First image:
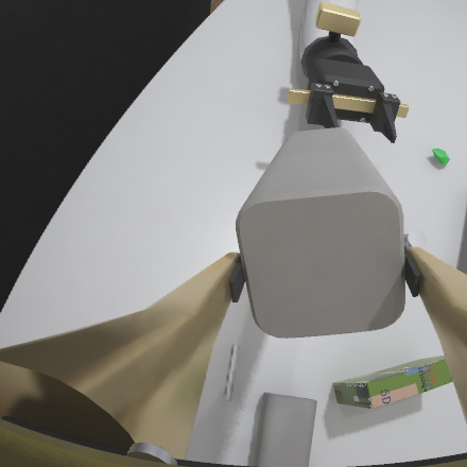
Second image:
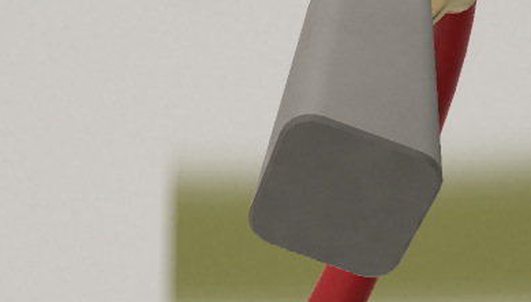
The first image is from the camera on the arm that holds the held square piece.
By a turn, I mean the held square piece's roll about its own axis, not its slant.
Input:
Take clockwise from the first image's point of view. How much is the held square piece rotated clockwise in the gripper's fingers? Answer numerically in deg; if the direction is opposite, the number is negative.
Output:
-4
